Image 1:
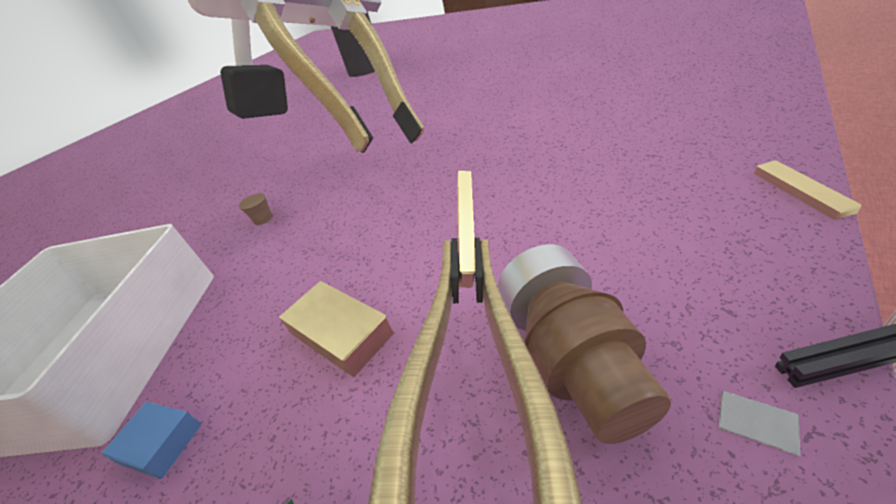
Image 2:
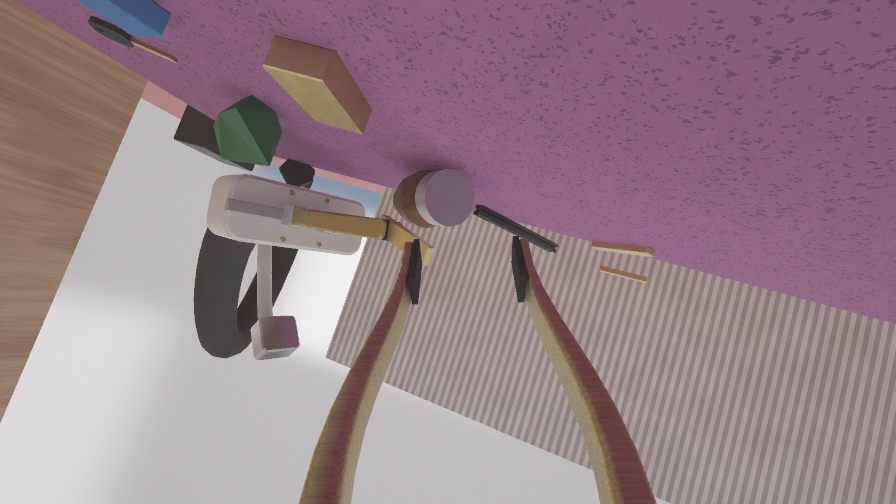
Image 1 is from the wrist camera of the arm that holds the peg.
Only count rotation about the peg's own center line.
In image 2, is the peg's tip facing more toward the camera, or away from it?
Toward
